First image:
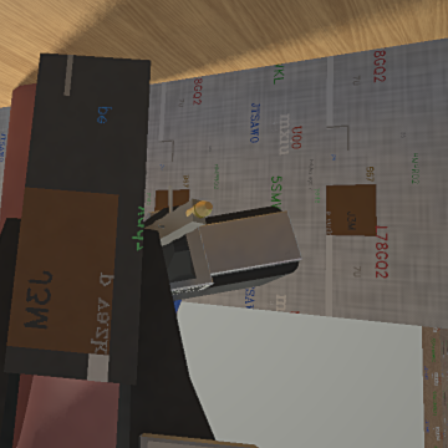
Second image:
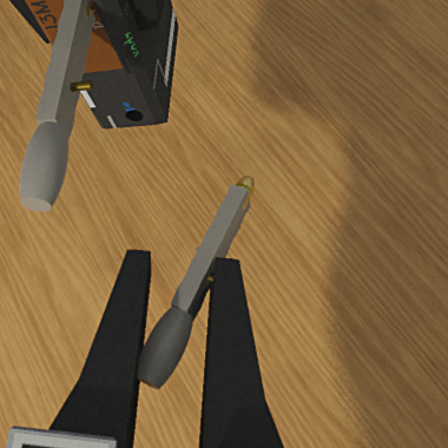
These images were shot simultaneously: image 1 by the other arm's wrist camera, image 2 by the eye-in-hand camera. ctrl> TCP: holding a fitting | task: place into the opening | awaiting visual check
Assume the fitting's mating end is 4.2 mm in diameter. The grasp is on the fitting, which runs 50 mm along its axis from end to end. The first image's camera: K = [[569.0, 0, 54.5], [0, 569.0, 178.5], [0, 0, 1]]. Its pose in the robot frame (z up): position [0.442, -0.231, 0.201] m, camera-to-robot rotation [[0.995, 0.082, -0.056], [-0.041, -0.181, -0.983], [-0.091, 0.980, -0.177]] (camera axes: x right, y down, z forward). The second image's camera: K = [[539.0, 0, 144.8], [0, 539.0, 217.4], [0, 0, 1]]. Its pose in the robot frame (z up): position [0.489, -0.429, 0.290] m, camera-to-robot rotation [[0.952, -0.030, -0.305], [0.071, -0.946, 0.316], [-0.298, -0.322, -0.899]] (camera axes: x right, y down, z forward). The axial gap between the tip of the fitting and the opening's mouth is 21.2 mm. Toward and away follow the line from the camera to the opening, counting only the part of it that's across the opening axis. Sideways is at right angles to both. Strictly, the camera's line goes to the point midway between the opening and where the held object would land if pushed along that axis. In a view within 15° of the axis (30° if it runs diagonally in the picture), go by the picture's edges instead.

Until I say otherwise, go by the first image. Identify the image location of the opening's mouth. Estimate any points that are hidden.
(98, 166)
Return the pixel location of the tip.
(208, 205)
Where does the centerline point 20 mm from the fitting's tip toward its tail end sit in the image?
(170, 227)
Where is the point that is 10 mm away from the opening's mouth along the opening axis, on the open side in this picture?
(96, 179)
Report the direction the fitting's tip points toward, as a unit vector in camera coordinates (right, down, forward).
[0.33, -0.36, -0.87]
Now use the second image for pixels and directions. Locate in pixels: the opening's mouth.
(134, 115)
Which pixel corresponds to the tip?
(249, 178)
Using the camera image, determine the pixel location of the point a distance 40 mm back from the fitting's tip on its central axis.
(170, 336)
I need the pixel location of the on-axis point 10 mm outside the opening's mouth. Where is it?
(129, 148)
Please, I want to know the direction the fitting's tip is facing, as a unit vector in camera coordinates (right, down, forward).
[0.46, -0.80, 0.39]
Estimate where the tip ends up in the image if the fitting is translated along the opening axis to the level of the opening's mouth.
(251, 102)
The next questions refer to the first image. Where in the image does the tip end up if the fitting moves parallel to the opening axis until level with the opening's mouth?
(230, 181)
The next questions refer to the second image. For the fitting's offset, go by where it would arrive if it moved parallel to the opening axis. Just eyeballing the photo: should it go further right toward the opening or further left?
It should go further left.
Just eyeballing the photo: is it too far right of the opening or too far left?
It's too far right.
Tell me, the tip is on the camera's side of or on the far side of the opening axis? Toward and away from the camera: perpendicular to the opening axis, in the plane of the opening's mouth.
Camera's side
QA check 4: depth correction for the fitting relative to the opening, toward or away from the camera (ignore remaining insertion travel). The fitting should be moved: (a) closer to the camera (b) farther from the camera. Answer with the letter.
b
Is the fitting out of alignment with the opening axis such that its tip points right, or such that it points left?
Right
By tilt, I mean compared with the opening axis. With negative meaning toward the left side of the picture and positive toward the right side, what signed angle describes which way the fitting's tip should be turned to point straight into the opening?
-21°
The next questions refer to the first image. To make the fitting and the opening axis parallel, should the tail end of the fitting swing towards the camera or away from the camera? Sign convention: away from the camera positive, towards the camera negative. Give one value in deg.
+14
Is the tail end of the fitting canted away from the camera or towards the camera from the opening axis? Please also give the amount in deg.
Towards, 14 deg
